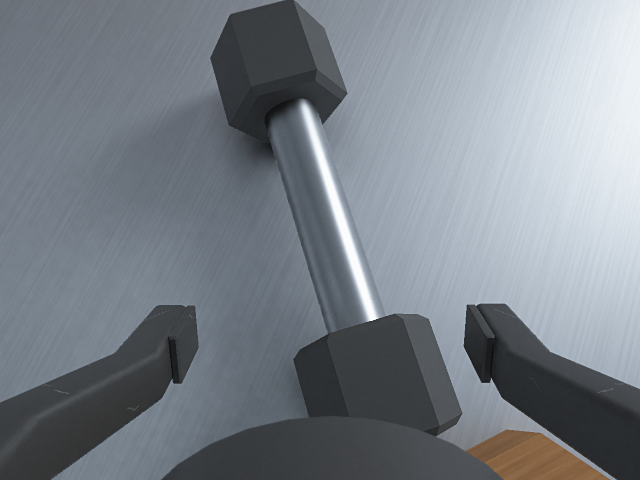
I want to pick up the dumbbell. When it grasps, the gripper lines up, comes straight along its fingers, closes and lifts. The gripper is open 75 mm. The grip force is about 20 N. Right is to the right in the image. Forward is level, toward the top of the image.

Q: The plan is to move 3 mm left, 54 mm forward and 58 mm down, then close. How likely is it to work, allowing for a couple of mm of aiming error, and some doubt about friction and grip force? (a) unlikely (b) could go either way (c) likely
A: b
